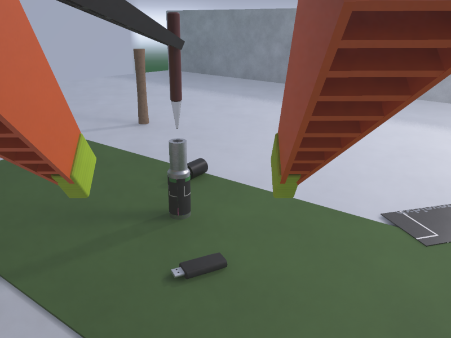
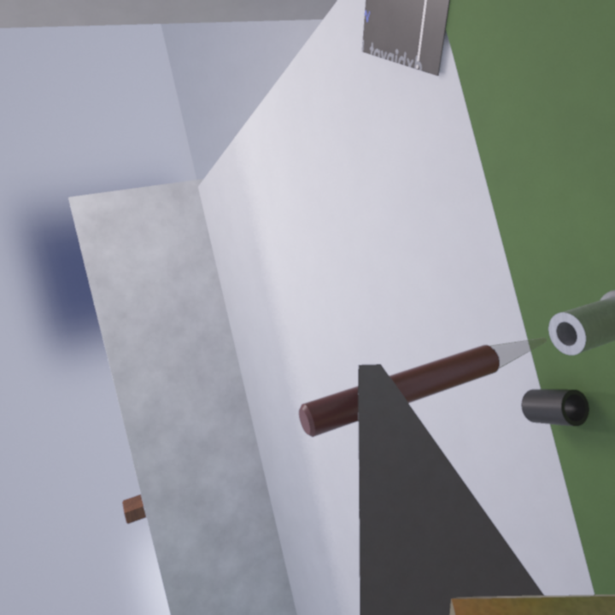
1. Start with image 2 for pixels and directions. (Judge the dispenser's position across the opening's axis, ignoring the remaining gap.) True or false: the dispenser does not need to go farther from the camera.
False

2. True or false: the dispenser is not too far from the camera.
True
